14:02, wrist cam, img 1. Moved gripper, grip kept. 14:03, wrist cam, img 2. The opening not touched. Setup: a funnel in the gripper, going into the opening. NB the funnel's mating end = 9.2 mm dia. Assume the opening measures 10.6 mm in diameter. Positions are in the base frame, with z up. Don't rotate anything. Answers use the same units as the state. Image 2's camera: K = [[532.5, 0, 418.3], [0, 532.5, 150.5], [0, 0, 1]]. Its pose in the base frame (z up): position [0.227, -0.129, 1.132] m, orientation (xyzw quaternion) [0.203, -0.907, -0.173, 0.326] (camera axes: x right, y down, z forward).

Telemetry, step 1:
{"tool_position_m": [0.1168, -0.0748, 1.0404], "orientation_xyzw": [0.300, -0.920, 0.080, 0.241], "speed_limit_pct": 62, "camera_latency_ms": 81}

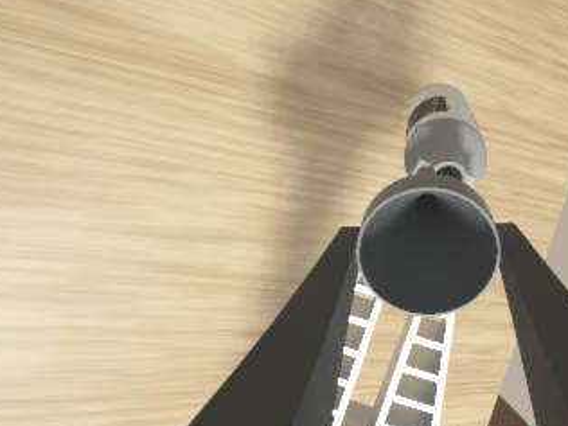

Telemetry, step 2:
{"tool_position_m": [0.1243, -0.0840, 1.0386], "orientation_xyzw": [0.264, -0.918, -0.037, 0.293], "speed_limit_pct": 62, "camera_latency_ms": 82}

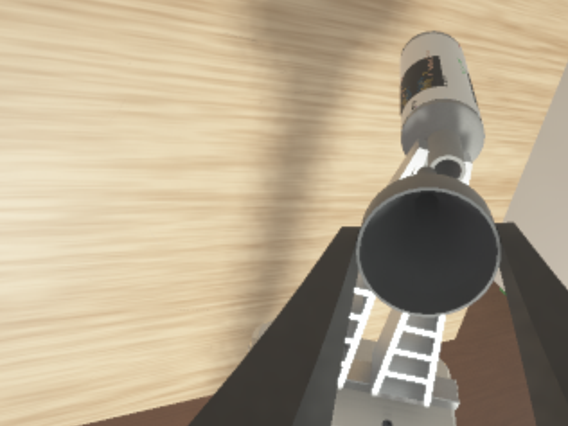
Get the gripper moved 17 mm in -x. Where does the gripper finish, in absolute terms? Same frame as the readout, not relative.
[0.1073, -0.0840, 1.0386]
